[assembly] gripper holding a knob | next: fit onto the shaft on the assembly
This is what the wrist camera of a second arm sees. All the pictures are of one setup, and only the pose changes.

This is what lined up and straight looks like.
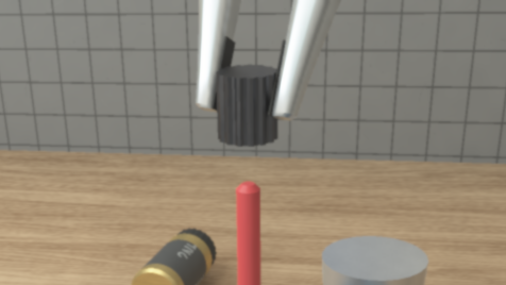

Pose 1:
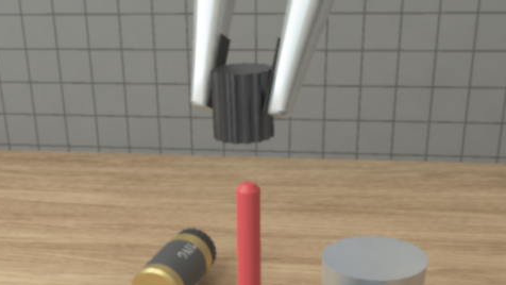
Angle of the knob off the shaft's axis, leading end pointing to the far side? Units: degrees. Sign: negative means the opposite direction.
-2
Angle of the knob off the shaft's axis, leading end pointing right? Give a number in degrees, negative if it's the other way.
1
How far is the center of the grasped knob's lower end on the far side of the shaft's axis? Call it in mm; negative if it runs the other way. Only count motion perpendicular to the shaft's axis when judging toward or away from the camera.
-1
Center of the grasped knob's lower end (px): (244, 136)
